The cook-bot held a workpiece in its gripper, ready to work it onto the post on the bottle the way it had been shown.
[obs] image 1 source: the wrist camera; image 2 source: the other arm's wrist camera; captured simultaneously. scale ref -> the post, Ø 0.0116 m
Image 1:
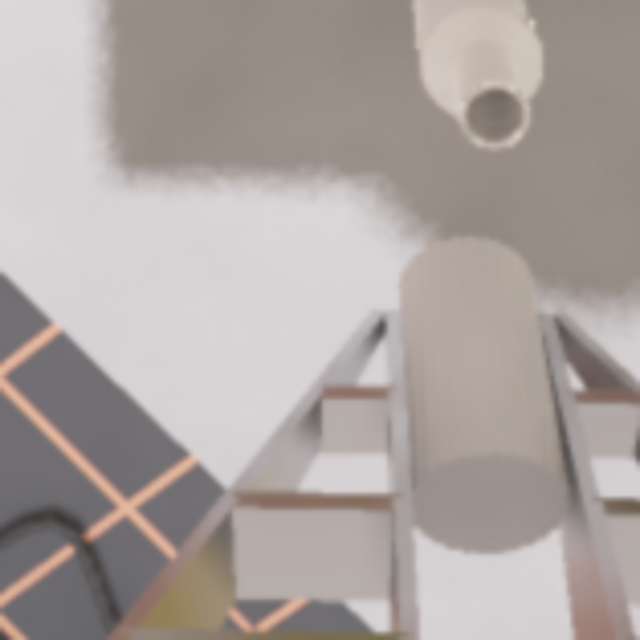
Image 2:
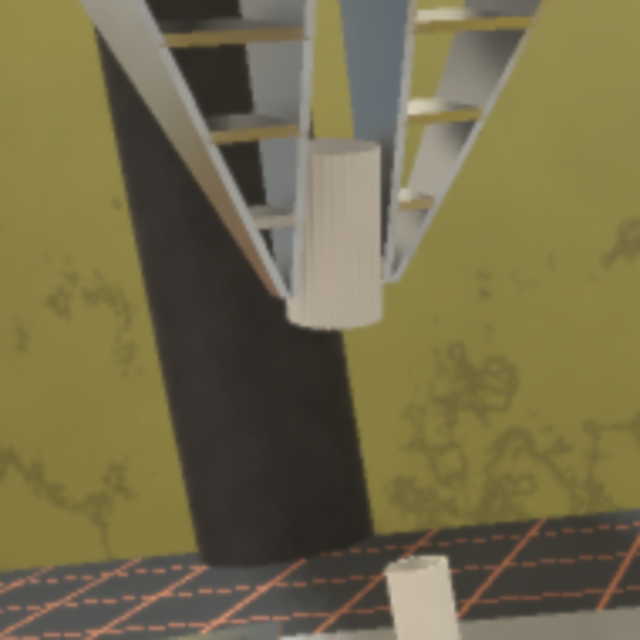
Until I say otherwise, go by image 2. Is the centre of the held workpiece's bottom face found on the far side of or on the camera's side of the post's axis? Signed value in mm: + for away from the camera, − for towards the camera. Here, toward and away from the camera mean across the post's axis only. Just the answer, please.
-5

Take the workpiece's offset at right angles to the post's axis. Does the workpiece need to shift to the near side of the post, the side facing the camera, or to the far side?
far

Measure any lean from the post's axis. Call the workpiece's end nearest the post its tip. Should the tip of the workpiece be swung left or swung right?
It should be swung right.

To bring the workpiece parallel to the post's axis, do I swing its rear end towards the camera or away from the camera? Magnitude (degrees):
13 degrees away

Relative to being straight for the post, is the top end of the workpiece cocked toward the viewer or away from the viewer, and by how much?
Toward the viewer, 13°
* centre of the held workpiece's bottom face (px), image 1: (464, 285)
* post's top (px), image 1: (494, 115)
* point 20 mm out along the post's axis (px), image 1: (509, 175)
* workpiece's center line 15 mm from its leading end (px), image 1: (476, 392)
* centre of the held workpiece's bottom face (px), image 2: (335, 316)
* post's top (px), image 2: (416, 563)
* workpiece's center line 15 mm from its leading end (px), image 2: (332, 227)
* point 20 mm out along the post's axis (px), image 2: (398, 456)
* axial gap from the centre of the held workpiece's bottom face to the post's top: 46 mm
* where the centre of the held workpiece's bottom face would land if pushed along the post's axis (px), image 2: (380, 575)
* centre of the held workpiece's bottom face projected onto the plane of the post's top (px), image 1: (441, 120)
